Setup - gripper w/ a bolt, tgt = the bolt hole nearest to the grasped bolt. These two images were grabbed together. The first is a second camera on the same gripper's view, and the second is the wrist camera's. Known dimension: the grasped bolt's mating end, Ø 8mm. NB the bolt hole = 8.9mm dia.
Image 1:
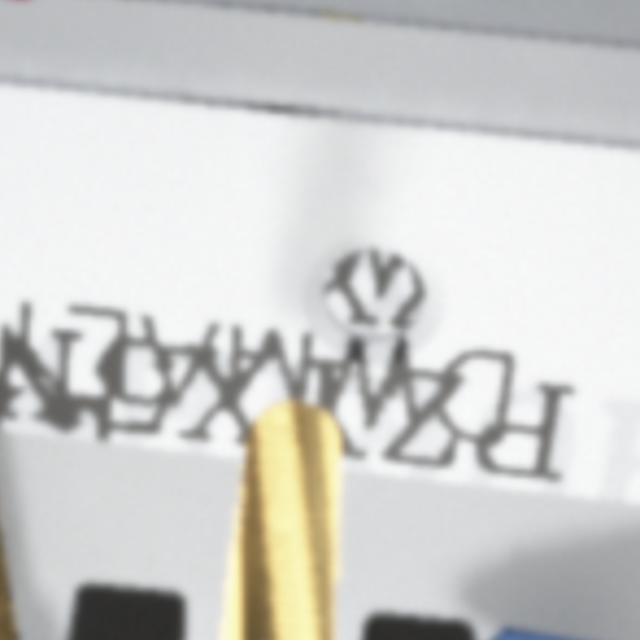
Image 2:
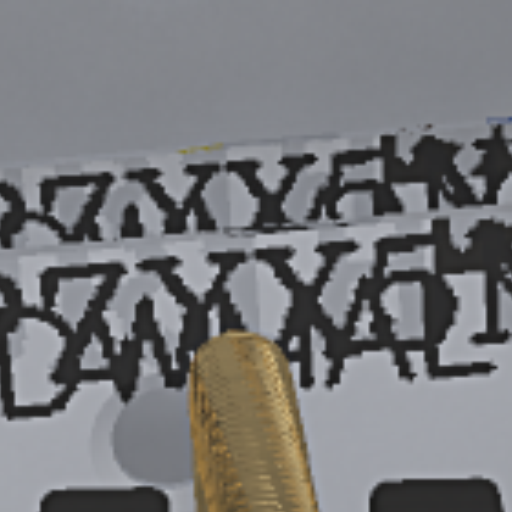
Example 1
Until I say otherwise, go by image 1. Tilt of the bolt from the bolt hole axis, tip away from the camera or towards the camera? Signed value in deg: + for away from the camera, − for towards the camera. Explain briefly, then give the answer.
If it were straight, the bolt would be seen about 29° from end-on
It's seen about 28° from end-on
Its back end leans 29 - 28 = 1° towards the camera, so its tip points away from the camera
Final answer: 1
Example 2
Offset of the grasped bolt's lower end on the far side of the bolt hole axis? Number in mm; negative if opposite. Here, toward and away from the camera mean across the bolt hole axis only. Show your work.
Image 1: tip at [292, 439], bolt hole at [374, 300]
Image 2: tip at [239, 378], bolt hole at [167, 444]
Let g be the gap along the axis, d the offset away from image 1's camera, and s the offset to the right in image 1
s ≈ -5.5 mm
In image 1 it looks 12.1 mm out along the axis: 0.42 g + 0.91 d + 0.03 s = 12.1
In image 2 it looks -4.1 mm out along the axis: 0.37 g - 0.93 d - 0.07 s = -4.1
Solving: g = 10.1 mm, d = 8.8 mm
Final answer: 8.8
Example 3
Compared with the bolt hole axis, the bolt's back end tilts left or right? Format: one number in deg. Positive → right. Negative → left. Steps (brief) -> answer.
Tip at [292, 439]
20 mm back along its center line: [284, 567]
If it were straight, that would be at [273, 569]
The difference has a component of 10.6 px right
At about 13.35 px/mm, that's 10.6 / 13.35 = 0.8 mm
Its back end leans asin(0.8 / 20) = 2° that way, so its tip points left
Final answer: 2
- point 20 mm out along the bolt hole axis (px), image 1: [364, 410]
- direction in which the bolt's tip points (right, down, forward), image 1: [0.06, -0.44, 0.90]
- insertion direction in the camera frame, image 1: [0.10, -0.45, 0.89]
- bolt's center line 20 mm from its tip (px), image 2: [253, 485]
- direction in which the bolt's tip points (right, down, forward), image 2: [-0.04, -0.29, 0.96]
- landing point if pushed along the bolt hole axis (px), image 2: [228, 334]
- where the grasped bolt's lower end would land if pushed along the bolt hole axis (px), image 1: [301, 384]
